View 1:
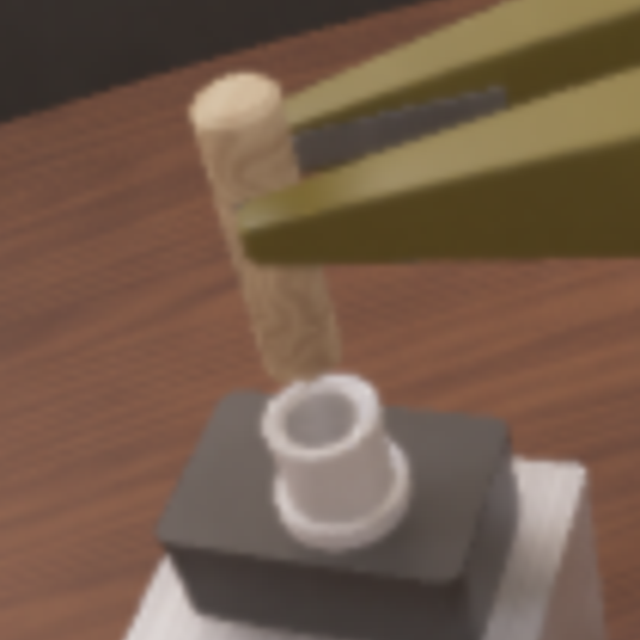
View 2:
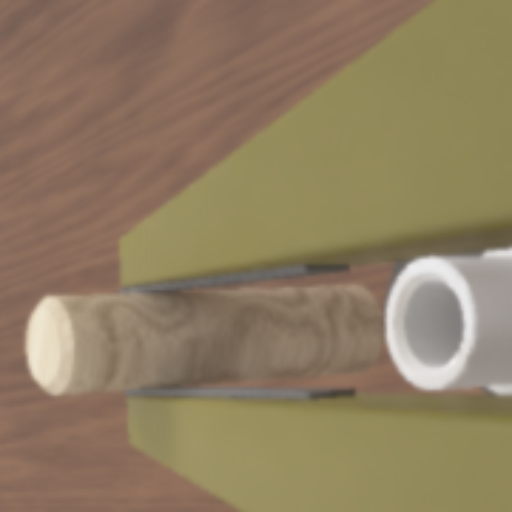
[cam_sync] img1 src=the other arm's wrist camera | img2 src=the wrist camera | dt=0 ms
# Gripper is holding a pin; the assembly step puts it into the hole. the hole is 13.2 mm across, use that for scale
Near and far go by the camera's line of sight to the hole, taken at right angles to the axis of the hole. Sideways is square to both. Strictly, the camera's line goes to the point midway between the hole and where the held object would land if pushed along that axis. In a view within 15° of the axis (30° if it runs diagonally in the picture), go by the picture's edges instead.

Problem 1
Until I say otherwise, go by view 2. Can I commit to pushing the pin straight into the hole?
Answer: Yes. It's lined up and straight, so slide it straight in.
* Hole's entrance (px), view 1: (321, 414)
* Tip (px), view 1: (305, 363)
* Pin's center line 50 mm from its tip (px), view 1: (234, 98)
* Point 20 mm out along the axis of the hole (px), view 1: (294, 324)
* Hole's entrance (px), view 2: (427, 324)
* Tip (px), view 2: (362, 328)
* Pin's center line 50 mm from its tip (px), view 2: (47, 346)
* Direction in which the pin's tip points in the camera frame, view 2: [0.91, -0.07, 0.41]
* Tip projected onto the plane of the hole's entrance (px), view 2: (427, 325)
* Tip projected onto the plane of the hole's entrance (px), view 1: (321, 415)
